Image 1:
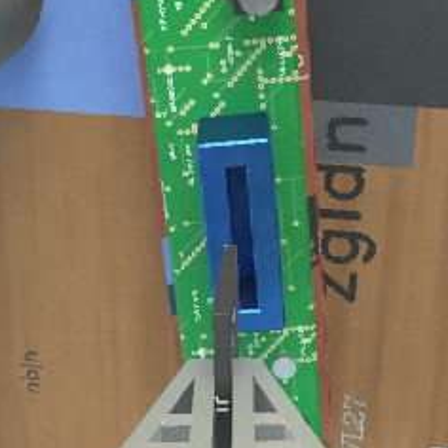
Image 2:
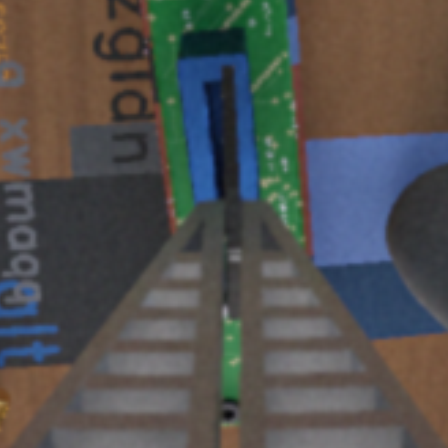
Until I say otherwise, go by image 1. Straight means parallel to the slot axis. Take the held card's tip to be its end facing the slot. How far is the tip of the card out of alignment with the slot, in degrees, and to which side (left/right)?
1.9 degrees, right
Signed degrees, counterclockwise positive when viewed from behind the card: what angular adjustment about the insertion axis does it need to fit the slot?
+4.2
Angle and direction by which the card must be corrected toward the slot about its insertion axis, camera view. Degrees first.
4.2° counterclockwise
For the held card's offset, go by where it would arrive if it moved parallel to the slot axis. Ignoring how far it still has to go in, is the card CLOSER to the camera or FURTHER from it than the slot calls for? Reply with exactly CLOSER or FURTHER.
FURTHER
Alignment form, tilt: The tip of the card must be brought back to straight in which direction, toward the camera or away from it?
The tip must be brought back 8.4° toward the camera.
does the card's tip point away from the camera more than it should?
yes
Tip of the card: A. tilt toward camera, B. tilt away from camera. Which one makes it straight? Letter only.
A
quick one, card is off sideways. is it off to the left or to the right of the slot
to the left
